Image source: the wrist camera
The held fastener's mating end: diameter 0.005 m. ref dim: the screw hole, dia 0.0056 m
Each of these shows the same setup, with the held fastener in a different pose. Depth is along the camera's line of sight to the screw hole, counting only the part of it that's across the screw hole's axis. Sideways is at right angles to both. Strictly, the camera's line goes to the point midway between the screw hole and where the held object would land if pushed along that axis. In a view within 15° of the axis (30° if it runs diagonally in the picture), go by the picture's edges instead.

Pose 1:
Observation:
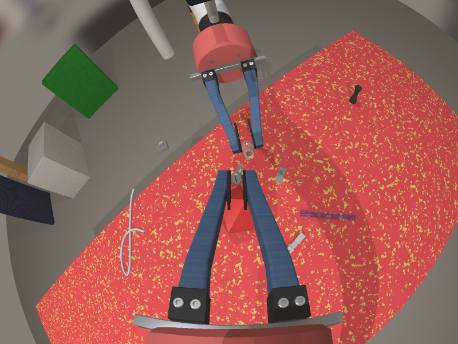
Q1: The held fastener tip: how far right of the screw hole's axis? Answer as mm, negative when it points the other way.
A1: -9.9
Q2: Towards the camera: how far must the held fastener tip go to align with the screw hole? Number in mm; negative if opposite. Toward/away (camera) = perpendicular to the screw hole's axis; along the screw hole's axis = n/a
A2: 0.5
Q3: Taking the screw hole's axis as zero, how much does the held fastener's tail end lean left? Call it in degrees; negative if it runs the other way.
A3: 10
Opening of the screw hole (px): [249, 154]
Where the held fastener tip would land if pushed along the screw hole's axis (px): [239, 156]
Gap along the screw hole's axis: 22.3 mm

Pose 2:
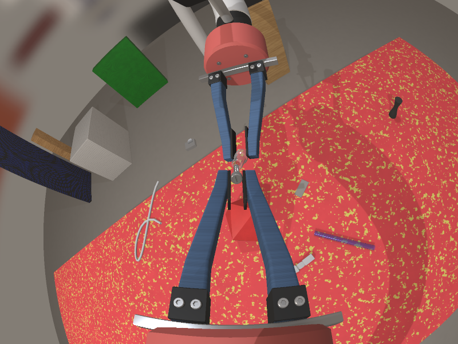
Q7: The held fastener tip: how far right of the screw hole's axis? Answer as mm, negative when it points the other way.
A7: 0.1
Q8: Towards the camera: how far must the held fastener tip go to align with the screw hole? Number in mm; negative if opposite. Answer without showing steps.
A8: -0.1
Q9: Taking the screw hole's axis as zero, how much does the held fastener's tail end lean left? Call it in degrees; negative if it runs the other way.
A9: -14
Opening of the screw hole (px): [237, 164]
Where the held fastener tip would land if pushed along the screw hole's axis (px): [237, 164]
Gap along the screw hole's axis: 3.9 mm

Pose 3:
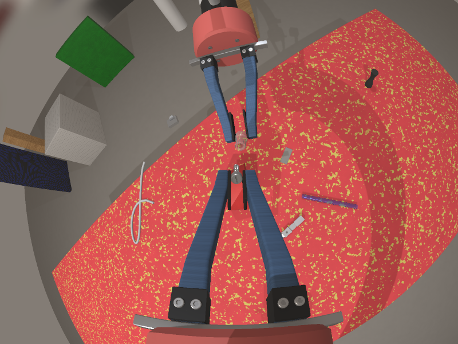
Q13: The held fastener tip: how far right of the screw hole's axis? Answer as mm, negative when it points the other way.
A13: -1.4
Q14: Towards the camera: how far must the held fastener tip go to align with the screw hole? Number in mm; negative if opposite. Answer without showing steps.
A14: 3.0
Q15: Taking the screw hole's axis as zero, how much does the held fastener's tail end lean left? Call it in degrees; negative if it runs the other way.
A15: -5
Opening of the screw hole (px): [240, 146]
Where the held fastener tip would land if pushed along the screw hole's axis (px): [238, 148]
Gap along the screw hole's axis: 30.3 mm

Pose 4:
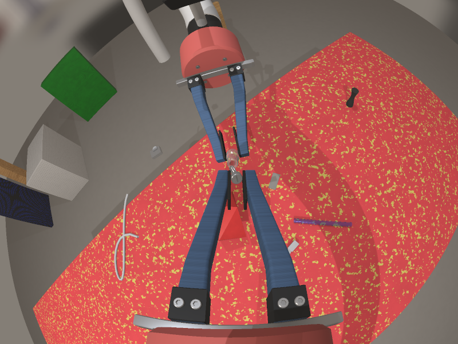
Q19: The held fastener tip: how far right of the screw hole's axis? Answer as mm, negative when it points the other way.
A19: -1.1
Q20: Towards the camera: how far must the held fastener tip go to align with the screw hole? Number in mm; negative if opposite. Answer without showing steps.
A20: -1.7
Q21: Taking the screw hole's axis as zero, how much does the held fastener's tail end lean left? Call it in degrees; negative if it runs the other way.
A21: -12
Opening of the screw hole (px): [232, 164]
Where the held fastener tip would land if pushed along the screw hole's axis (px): [231, 162]
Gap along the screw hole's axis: 11.3 mm
